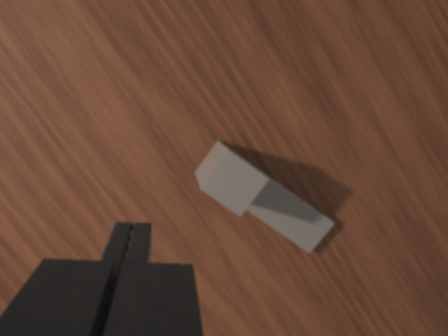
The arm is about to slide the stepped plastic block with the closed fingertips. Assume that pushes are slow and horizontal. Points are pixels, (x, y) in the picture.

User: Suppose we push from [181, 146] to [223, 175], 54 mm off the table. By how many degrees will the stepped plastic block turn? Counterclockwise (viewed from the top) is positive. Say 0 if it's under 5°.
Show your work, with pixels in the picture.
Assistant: In the picture, it goes mostly right.
The center of mass is at [243, 185]. Projected to the push's height, it's at [252, 195].
The push's line passes through the center of mass.
Pushing right, through the center of mass, slides it with almost no turn.
Answer: 0
